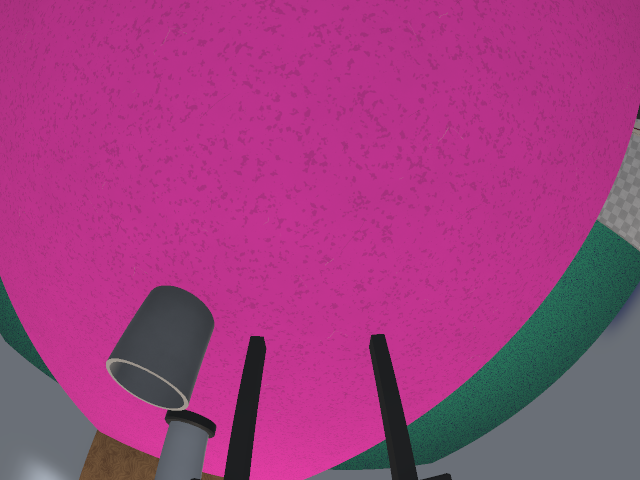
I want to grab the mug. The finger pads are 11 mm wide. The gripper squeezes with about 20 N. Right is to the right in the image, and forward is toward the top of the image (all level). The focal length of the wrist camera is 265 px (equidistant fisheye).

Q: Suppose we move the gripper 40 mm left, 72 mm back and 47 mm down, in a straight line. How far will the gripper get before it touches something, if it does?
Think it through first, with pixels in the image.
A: Path of the gripper's tip: [317, 341] to [271, 351]
Height above the table: 61 mm to 14 mm
Nothing is in the way.
Answer: All the way
